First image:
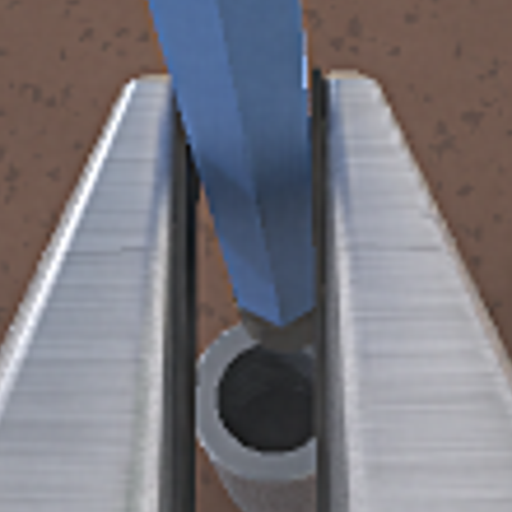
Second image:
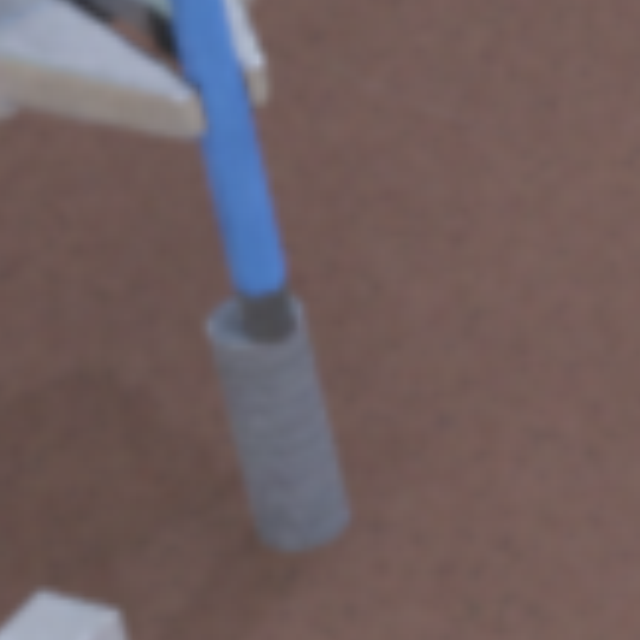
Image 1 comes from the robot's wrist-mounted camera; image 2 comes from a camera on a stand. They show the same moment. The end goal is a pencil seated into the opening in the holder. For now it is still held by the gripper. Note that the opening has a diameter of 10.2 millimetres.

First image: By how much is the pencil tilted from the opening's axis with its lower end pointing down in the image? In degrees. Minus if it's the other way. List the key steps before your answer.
Lower end at (285, 310)
50 mm back along its center line: (246, 95)
If it were straight, that would be at (256, 95)
The difference has a component of 0.4 px down in the image
At about 15.85 px/mm, that's 0.4 / 15.85 = 0.0 mm
Its top leans asin(0.0 / 50) = 0° that way
Final answer: 0
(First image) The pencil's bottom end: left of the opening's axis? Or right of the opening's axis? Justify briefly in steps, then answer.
Lower end at (285, 310), opening at (273, 397)
Gap along the axis ≈ 0.9 mm
Pushed straight in, it lands at (286, 312)
Its miss has a component of 12.0 px right
Scale that way ≈ 11.17 px/mm
Offset = 12.0 / 11.17 = 1.1 mm
Final answer: right
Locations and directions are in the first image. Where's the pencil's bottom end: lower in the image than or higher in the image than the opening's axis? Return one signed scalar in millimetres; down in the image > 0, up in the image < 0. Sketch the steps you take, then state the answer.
Lower end at (285, 310), opening at (273, 397)
Gap along the axis ≈ 0.9 mm
Pushed straight in, it lands at (286, 312)
Its miss has a component of 85.2 px up in the image
Scale that way ≈ 10.85 px/mm
Offset = 85.2 / 10.85 = 7.9 mm
Final answer: -7.9
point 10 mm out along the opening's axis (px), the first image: (268, 374)
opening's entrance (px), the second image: (253, 316)
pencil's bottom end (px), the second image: (272, 334)
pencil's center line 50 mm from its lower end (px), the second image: (210, 62)
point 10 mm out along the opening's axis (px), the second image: (241, 265)
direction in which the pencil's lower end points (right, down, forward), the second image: [0.10, 0.83, 0.55]
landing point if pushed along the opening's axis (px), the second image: (273, 338)
